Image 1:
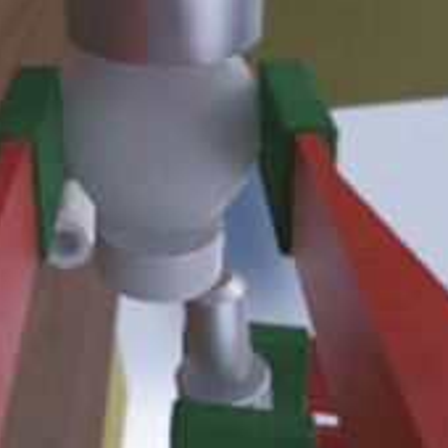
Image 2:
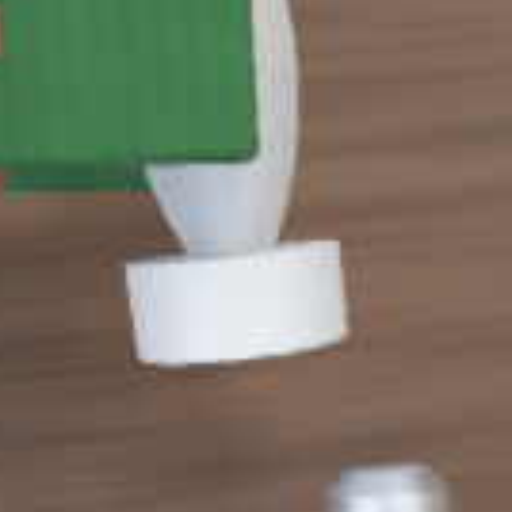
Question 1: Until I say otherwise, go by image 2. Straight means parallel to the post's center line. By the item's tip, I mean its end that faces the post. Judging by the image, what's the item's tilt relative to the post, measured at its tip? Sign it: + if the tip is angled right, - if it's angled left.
3°

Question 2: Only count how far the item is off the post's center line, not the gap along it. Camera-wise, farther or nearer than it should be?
Farther

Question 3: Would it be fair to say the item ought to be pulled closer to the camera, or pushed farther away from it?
pulled

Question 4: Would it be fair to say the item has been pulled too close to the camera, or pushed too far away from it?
pushed

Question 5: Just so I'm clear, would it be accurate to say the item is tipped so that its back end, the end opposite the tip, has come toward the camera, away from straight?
Yes

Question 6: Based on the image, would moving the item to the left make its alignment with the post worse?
Yes
